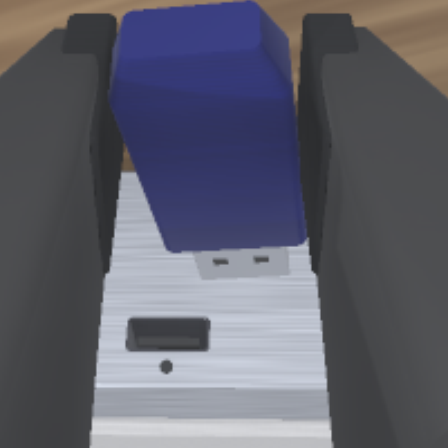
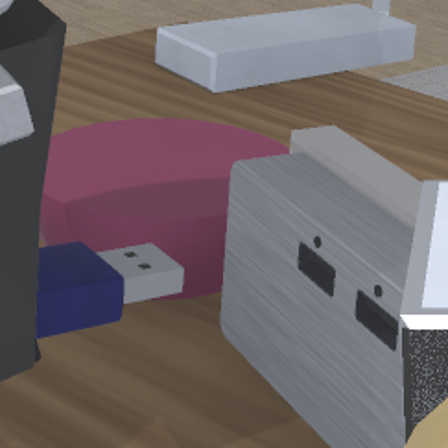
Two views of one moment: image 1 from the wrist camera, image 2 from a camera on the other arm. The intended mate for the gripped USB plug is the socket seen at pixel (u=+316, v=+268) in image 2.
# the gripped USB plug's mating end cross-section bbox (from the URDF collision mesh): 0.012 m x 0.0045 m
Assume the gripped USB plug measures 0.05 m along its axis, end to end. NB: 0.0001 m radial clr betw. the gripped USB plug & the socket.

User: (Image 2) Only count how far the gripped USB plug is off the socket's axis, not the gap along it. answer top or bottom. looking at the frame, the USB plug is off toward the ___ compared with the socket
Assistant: top
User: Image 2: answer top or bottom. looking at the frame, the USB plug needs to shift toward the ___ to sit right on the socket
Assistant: bottom
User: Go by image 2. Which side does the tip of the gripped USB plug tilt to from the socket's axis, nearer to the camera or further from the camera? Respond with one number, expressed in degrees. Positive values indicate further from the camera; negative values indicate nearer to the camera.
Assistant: 5
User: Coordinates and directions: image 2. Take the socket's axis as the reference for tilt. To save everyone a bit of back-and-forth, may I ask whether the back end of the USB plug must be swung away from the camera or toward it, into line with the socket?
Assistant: Away
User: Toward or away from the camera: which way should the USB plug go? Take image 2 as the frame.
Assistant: Toward the camera
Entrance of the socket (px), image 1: [168, 334]
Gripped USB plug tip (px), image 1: [244, 263]
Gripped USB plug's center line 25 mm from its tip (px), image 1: [222, 169]
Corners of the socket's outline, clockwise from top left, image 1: [130, 319], [207, 319], [206, 349], [127, 348]
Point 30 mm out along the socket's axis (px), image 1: [148, 241]
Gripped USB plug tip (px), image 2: [167, 266]
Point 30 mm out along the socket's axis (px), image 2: [152, 301]
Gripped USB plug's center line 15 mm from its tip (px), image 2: [84, 283]
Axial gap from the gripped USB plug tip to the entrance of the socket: 2.2 cm
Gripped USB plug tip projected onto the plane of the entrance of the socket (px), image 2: [283, 245]
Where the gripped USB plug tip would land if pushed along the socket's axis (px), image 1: [247, 329]
